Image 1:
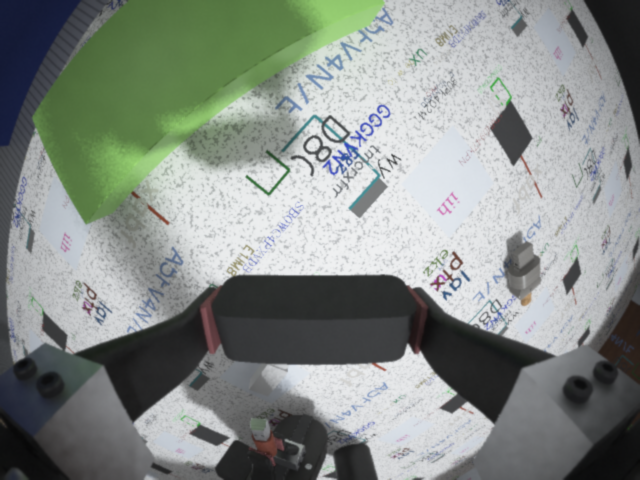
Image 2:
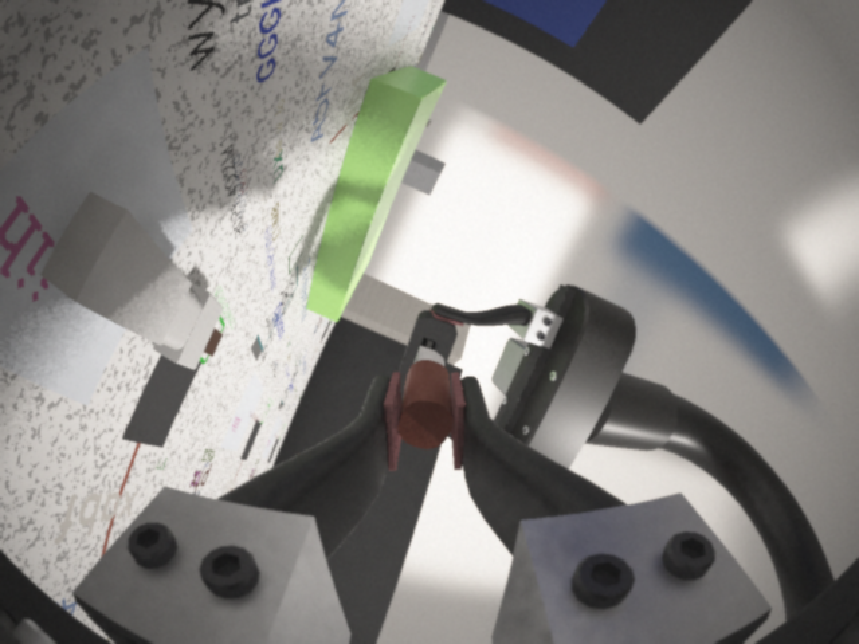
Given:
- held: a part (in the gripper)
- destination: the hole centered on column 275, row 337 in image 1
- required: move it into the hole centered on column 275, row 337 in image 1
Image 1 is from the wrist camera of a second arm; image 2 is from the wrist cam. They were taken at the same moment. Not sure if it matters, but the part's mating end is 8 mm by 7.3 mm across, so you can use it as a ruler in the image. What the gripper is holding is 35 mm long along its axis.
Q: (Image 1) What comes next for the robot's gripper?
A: Shift the part 14.0 mm right and 10.4 mm closer to the camera. Then slide it straight in.
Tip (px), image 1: [258, 424]
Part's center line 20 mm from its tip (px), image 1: [264, 440]
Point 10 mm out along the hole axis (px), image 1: [278, 359]
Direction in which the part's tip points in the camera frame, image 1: [0.00, -0.93, -0.38]
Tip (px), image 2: [427, 362]
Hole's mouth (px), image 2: [428, 347]
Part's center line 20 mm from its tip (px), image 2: [426, 393]
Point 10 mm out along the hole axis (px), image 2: [428, 354]
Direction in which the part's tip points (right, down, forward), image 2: [0.01, -0.24, 0.97]
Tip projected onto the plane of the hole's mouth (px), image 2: [430, 311]
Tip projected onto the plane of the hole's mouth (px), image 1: [226, 323]
